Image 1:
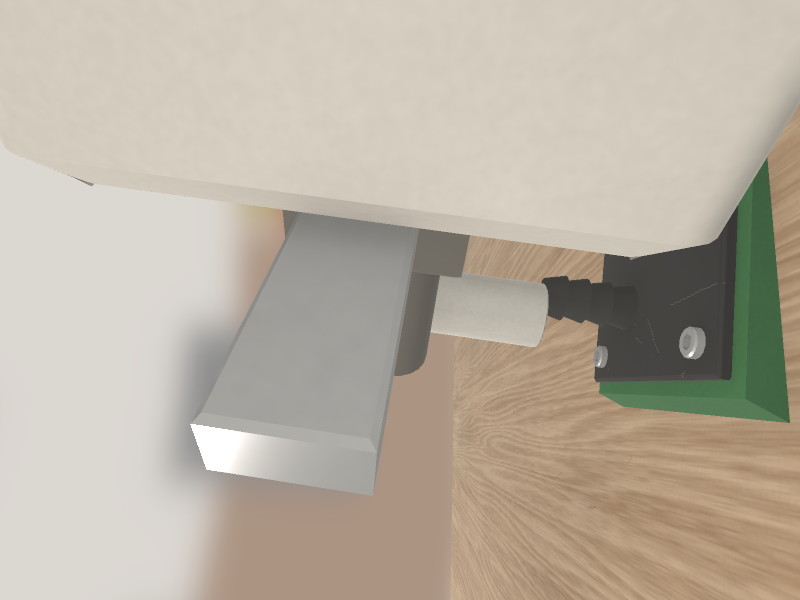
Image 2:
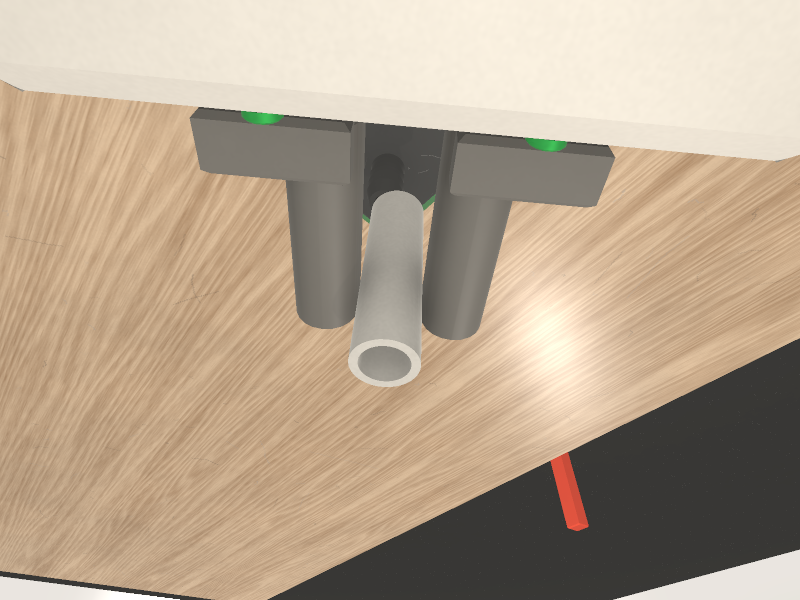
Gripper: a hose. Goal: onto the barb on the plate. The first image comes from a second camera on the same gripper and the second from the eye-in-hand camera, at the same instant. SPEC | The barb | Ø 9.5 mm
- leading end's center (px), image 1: [539, 315]
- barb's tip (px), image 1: [542, 295]
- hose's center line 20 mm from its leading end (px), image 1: [444, 302]
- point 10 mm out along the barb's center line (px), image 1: [494, 288]
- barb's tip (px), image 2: [383, 203]
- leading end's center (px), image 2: [397, 213]
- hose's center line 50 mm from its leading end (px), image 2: [384, 361]
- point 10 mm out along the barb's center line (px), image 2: [380, 225]
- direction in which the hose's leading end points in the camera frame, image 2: [0.04, -0.67, 0.74]
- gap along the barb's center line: 0.2 mm
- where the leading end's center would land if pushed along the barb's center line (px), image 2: [397, 212]
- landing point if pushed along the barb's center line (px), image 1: [540, 315]
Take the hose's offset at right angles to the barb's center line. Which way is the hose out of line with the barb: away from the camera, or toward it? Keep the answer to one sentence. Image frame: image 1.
It is out of line toward the camera.
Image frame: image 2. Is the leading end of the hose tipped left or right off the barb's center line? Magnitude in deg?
0°
